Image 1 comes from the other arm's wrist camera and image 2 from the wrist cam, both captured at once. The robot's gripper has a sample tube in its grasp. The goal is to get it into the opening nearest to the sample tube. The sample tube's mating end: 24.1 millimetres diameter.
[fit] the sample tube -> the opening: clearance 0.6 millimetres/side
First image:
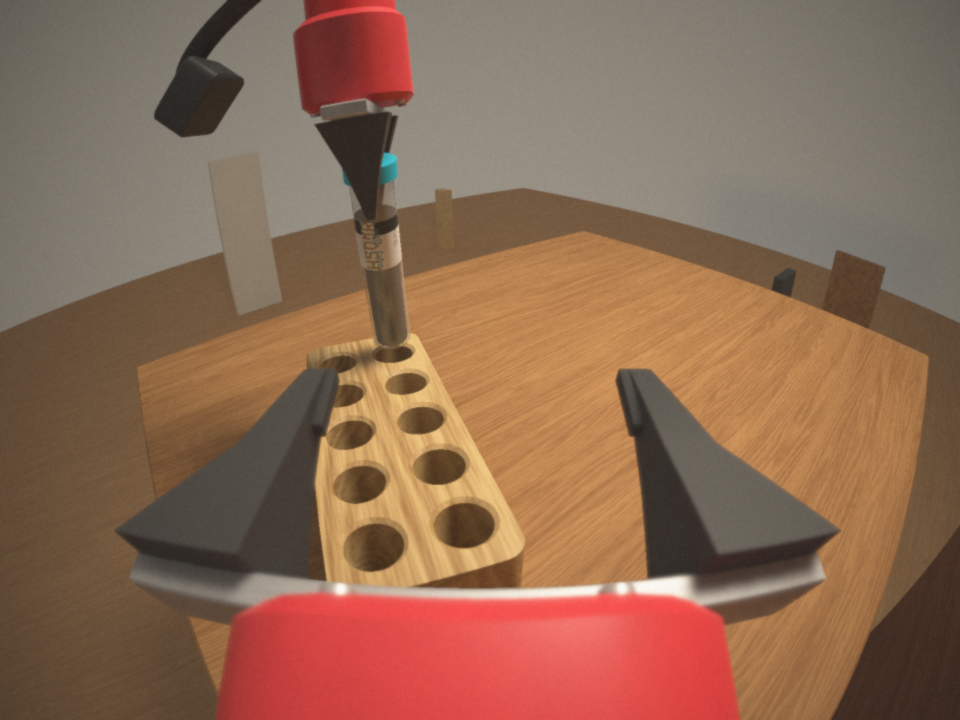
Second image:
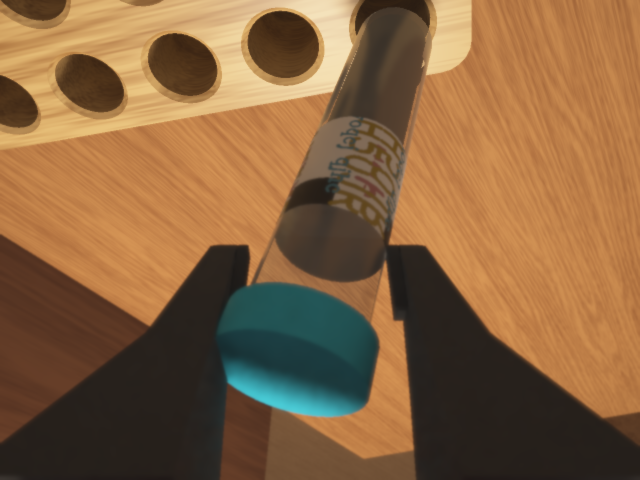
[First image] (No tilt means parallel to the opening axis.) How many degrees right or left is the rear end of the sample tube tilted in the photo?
2° left.
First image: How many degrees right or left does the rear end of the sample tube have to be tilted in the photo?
2° right.
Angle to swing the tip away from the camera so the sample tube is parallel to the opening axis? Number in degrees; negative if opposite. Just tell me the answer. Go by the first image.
-12
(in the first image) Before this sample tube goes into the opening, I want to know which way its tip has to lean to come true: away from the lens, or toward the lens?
Toward the lens
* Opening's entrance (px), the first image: (393, 352)
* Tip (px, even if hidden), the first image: (392, 338)
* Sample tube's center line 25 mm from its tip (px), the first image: (387, 307)
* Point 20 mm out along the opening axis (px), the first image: (390, 324)
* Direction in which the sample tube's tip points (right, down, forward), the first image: [0.00, 0.74, 0.67]
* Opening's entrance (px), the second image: (392, 27)
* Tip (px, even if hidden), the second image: (394, 43)
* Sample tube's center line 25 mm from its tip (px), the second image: (381, 84)
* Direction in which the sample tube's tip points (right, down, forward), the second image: [0.25, -0.72, 0.65]
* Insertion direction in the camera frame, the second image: [0.04, -0.75, 0.66]
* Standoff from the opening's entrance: 10.3 mm
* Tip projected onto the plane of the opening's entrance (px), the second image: (392, 28)
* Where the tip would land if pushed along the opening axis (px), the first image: (394, 352)
